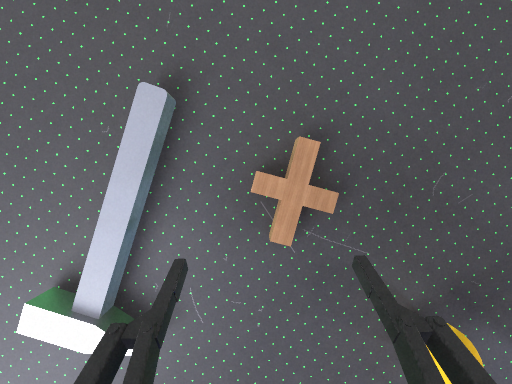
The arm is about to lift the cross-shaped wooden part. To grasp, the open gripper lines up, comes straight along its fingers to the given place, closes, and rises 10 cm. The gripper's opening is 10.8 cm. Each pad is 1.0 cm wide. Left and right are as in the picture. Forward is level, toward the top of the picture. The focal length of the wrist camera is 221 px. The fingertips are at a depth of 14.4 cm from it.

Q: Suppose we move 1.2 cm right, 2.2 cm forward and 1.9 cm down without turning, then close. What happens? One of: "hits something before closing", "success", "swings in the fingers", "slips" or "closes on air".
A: success

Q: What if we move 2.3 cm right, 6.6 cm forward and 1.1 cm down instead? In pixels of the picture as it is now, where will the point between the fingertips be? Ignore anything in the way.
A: (303, 160)
